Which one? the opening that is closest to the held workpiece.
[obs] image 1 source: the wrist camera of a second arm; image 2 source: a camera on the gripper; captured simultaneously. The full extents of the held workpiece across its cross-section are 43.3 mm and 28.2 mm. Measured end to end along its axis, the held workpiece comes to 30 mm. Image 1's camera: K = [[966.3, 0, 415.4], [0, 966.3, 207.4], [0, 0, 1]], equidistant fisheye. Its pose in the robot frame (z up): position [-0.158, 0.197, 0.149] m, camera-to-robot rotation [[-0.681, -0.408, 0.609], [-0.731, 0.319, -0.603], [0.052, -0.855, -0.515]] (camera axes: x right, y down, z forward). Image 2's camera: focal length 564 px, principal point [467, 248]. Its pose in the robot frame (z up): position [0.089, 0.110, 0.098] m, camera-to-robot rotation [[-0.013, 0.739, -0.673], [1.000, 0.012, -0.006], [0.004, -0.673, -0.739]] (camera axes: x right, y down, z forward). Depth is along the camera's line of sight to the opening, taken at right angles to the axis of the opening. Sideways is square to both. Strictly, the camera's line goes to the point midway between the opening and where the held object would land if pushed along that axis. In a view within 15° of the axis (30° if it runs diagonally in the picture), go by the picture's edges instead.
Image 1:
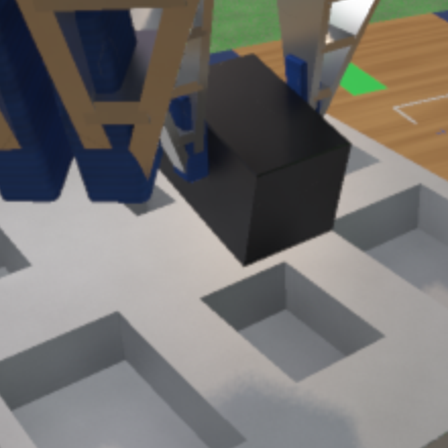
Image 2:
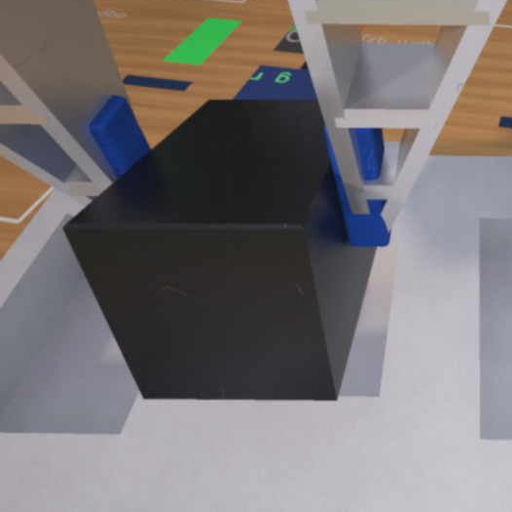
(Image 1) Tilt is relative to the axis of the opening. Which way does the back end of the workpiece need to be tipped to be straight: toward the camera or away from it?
The back end needs to be tipped away from the camera.

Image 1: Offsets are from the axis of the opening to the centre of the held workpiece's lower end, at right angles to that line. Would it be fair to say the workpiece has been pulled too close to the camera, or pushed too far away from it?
pushed

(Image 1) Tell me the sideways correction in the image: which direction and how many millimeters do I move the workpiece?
Right, 11.5 mm

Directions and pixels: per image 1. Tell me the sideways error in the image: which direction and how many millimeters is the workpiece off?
Left, 11.5 mm
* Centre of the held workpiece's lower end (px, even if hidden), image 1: [242, 199]
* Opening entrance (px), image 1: [289, 317]
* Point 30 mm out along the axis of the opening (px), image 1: [287, 222]
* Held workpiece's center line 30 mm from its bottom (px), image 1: [254, 109]
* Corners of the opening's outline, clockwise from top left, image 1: [198, 298], [284, 261], [386, 336], [296, 383]
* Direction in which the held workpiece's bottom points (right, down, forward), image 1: [-0.22, 0.74, 0.64]
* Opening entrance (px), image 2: [327, 309]
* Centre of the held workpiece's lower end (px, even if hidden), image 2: [282, 306]
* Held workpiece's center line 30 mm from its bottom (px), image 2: [245, 148]
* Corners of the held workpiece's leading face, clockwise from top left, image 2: [246, 240], [377, 240], [335, 400], [148, 398]
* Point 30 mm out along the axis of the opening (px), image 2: [300, 219]
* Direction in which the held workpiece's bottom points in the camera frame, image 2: [0.00, 0.83, 0.56]
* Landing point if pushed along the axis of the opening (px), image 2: [313, 384]
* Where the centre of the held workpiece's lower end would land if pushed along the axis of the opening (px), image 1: [246, 284]

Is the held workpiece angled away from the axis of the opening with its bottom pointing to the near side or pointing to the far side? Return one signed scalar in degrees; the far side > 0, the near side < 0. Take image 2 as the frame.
-13
